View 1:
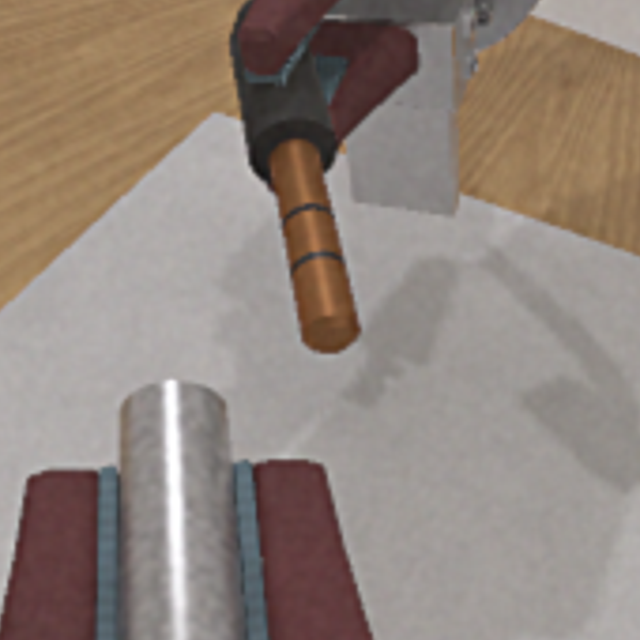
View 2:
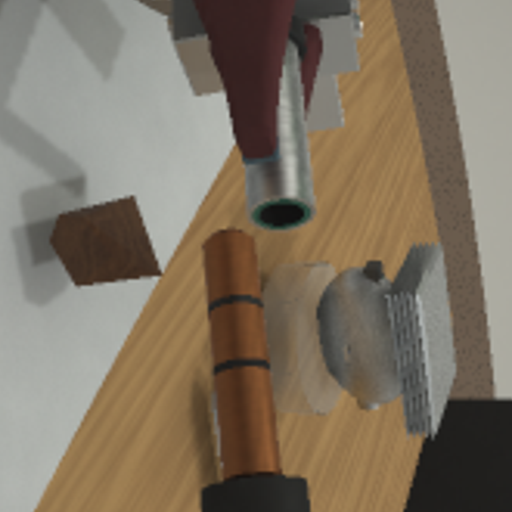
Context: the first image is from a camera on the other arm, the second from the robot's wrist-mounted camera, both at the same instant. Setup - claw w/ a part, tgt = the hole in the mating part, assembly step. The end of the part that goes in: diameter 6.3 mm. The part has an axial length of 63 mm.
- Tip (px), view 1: (332, 341)
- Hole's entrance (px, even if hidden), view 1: (173, 415)
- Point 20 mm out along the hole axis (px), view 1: (166, 263)
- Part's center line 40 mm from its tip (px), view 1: (282, 106)
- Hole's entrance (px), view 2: (281, 214)
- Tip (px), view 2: (228, 237)
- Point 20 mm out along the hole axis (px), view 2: (291, 344)
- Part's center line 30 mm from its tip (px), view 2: (253, 487)
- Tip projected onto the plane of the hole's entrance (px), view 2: (224, 155)
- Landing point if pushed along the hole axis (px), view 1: (350, 434)
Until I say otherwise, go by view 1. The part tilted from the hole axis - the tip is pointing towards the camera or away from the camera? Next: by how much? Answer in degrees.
Away, 3°
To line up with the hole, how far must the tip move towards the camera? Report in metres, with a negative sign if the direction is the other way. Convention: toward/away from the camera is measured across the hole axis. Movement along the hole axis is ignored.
0.006
